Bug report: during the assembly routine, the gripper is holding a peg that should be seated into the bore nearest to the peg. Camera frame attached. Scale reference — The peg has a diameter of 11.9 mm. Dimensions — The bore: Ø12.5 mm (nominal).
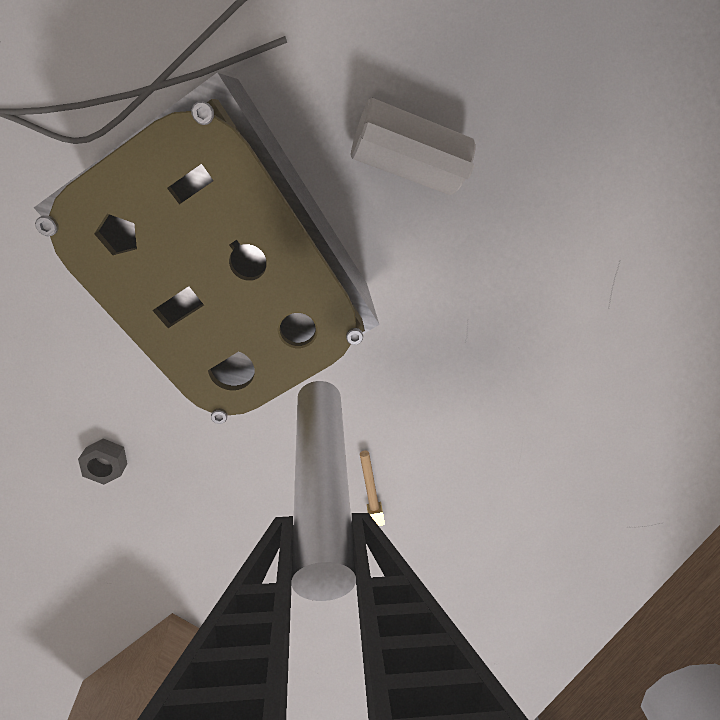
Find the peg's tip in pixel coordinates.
x=319, y=398
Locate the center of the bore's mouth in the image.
x=297, y=330
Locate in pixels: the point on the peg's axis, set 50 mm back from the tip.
x=323, y=555
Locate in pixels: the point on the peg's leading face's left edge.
x=297, y=398
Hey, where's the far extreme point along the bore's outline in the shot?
x=297, y=346
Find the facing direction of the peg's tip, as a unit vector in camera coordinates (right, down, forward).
[-0.08, -0.55, 0.83]
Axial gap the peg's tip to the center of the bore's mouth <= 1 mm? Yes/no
no
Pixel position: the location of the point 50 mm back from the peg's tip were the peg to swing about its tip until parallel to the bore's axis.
x=322, y=536
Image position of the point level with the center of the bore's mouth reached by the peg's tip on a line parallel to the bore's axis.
x=317, y=337
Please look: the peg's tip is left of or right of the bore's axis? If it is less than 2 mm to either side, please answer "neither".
right
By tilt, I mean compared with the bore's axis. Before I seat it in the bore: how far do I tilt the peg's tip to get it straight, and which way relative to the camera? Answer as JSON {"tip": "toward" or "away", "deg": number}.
{"tip": "away", "deg": 6}
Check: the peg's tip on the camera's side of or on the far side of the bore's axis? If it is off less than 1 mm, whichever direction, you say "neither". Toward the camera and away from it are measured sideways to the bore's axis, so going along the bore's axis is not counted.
far side
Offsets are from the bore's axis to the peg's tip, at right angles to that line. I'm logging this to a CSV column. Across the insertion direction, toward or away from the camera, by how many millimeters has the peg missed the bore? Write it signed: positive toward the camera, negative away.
-2
